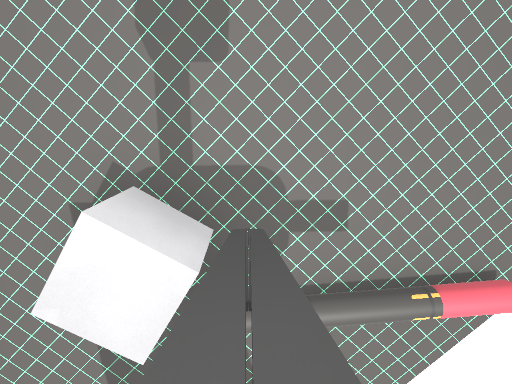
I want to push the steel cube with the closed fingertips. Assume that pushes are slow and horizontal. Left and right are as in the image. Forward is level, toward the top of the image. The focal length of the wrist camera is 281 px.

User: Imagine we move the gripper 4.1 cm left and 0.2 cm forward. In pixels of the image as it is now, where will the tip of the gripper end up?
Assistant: (140, 228)

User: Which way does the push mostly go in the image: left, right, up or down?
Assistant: left

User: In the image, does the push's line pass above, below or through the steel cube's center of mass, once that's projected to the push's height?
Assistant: Above it

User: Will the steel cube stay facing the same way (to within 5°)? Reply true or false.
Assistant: false
